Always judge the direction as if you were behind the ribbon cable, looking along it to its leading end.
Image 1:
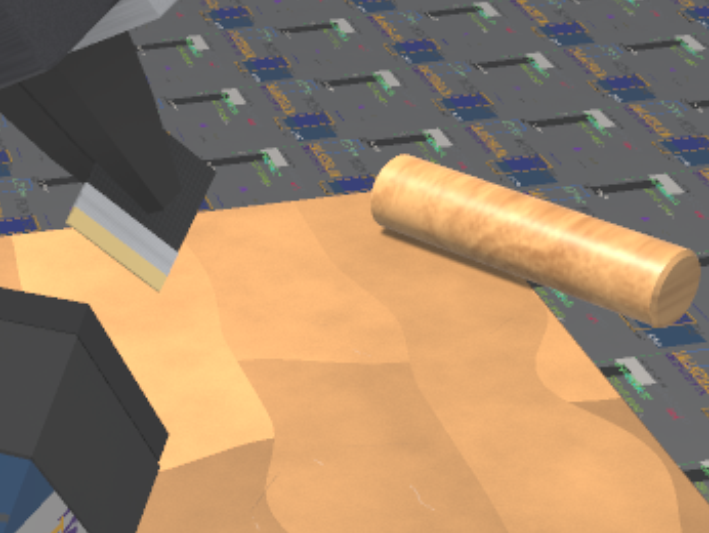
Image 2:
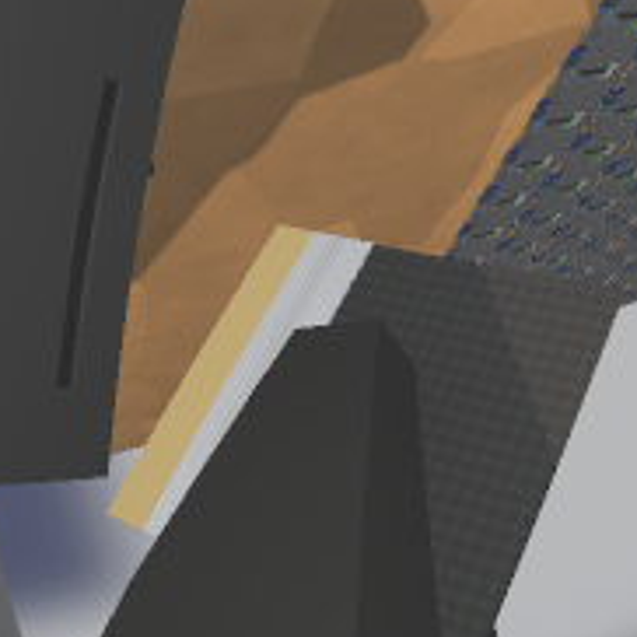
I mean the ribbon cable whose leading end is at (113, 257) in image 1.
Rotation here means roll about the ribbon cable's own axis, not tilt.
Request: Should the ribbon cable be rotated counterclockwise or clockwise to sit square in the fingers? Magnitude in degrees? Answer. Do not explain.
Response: clockwise, 0.1°

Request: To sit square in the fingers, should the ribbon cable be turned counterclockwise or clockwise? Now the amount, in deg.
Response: clockwise, 0.1°
